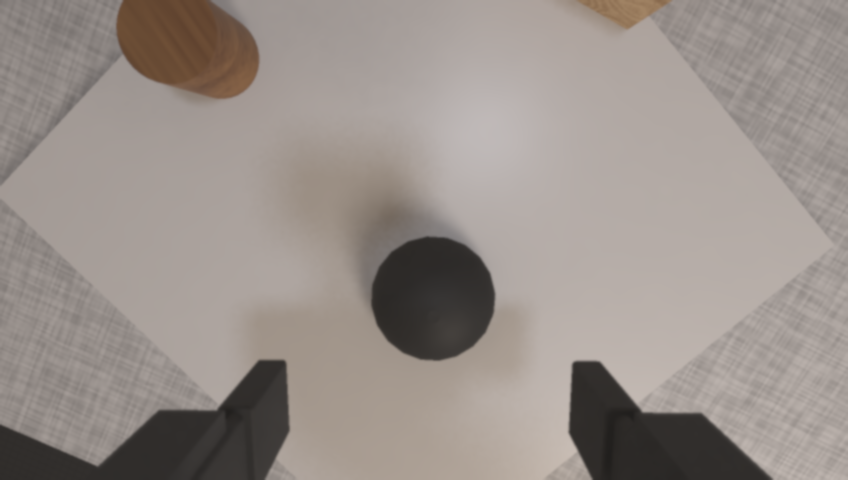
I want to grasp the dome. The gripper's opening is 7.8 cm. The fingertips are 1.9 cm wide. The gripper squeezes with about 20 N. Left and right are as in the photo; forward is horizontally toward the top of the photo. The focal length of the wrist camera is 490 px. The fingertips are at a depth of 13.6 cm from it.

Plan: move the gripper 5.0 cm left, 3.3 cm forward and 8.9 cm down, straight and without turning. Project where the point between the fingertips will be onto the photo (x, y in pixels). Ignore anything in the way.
[316, 232]

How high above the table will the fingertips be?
-0.3 cm

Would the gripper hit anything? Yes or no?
Yes
